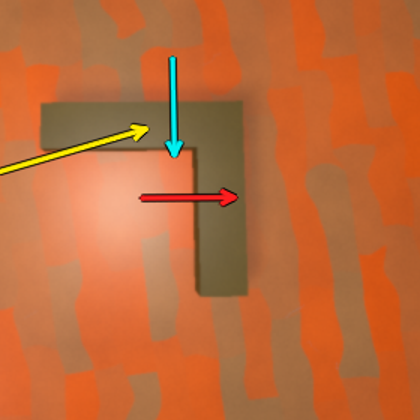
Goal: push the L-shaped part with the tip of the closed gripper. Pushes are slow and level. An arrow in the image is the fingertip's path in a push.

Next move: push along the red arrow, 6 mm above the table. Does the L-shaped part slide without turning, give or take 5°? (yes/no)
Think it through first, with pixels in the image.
The push goes from [142, 198] to [234, 197].
In the image, it goes mostly right.
The center of mass is at [173, 165].
The push's line passes below the center of mass.
Pushing right, below the center of mass, turns it counterclockwise.
Answer: no
